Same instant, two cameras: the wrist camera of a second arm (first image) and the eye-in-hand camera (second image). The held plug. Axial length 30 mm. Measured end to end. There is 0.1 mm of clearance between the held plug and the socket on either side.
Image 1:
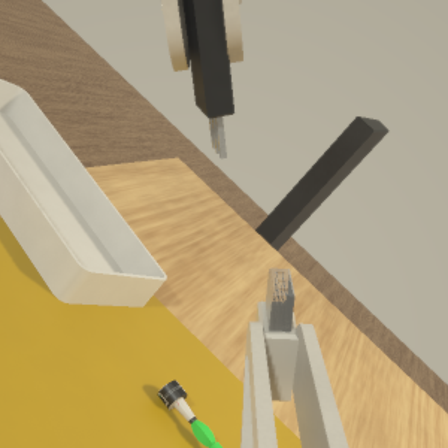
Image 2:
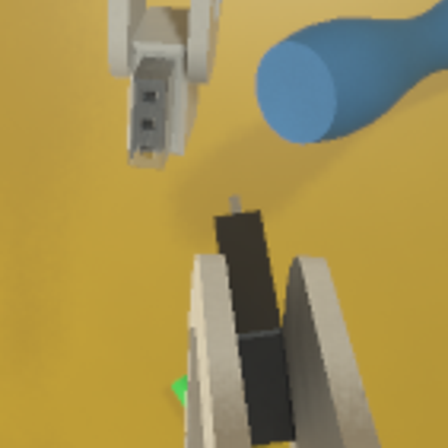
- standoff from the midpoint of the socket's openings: 24 mm
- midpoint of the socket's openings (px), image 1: [281, 280]
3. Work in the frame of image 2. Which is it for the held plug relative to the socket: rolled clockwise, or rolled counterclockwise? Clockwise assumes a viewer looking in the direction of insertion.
counterclockwise
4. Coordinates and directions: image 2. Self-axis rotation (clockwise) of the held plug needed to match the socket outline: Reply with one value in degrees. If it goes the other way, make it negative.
11
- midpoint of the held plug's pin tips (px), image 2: [238, 231]
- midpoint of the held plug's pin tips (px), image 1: [219, 152]
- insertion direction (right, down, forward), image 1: [-0.01, 0.84, 0.55]
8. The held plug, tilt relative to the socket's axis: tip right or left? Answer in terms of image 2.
left
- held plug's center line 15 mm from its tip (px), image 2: [250, 303]
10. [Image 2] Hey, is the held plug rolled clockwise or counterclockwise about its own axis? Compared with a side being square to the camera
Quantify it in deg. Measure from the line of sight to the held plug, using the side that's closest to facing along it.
1° clockwise
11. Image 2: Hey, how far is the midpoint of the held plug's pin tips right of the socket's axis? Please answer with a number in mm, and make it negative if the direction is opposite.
13
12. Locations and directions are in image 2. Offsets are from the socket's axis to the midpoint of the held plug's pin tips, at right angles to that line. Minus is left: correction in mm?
-13 mm
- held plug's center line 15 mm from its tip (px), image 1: [208, 59]
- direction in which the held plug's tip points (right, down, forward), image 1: [0.15, 0.84, 0.52]
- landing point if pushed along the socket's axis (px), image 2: [257, 143]
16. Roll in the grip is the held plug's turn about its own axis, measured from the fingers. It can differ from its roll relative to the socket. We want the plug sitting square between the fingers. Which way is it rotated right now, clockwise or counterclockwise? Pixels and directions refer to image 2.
Right now it's rotated counterclockwise, by 11°.
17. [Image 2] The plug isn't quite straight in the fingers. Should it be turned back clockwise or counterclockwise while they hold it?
It should be turned back clockwise, 11 degrees.
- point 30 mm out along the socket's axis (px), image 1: [299, 117]
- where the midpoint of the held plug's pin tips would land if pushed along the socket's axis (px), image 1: [213, 275]
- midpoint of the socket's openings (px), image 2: [147, 125]
